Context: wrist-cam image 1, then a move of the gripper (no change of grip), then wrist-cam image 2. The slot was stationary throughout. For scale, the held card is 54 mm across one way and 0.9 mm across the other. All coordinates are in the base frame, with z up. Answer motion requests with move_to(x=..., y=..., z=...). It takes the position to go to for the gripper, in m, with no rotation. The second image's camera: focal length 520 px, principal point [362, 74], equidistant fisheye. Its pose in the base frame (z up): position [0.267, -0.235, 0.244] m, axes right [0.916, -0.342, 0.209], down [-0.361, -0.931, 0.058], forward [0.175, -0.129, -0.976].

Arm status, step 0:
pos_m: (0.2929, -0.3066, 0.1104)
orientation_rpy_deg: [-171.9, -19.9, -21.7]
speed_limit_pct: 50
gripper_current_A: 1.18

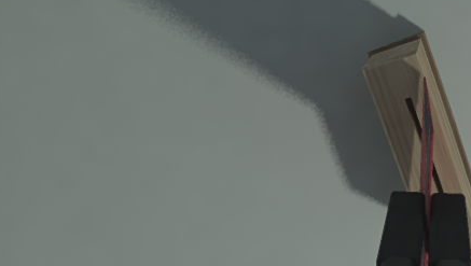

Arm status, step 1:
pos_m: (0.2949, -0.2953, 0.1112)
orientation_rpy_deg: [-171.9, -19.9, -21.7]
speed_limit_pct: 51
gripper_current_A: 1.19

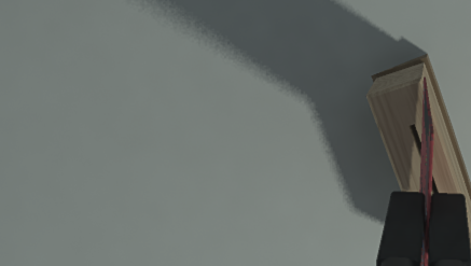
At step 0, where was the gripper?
(0.2929, -0.3066, 0.1104)
